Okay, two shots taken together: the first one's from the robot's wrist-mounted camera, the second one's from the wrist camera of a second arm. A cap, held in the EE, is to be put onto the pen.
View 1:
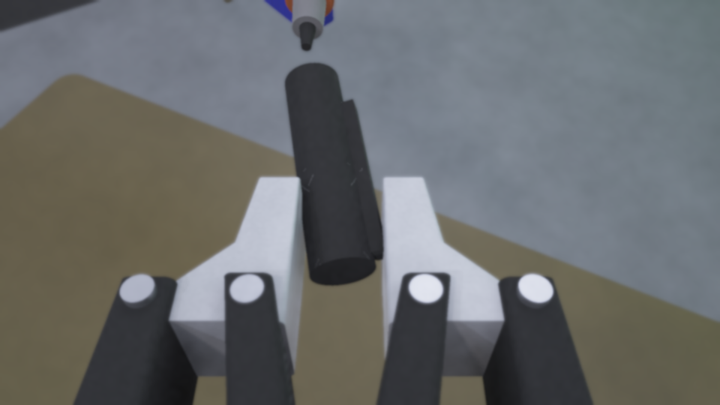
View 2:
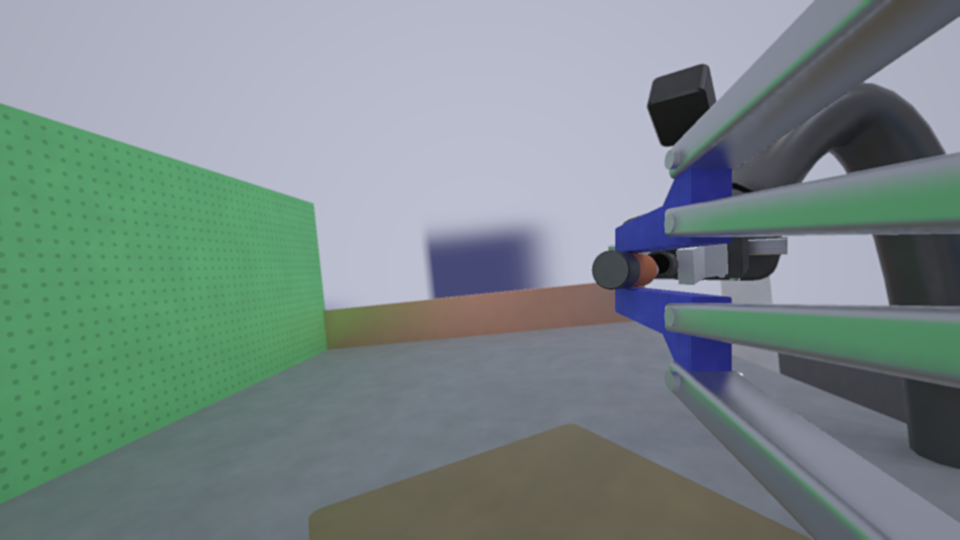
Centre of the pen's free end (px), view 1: [306, 47]
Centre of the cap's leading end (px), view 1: [311, 81]
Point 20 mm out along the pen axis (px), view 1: [301, 115]
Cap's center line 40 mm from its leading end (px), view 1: [339, 249]
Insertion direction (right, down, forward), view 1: [0.00, -0.86, 0.50]
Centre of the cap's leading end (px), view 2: [657, 264]
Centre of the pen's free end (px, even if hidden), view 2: [653, 269]
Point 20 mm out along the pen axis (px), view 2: [667, 269]
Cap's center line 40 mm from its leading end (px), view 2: [667, 264]
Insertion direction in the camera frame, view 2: [-0.66, 0.00, -0.75]
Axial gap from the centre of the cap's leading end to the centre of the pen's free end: 12.9 mm
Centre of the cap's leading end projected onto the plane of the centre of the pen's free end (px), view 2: [647, 263]
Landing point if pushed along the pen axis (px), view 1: [314, 38]

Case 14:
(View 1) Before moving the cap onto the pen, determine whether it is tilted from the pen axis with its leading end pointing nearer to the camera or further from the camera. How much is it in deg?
Further, 1.4°

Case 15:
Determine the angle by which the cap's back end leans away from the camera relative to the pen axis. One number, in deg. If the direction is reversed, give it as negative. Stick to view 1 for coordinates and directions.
-1.4

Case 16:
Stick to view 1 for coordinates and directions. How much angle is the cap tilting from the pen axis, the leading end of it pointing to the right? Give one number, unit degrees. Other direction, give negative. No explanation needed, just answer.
-9.5

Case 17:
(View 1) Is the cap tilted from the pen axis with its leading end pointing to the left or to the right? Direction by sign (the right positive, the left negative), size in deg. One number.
-9.5

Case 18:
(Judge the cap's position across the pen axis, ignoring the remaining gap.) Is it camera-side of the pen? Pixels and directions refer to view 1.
Yes.

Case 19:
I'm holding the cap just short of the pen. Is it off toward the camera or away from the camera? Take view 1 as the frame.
It's off toward the camera.
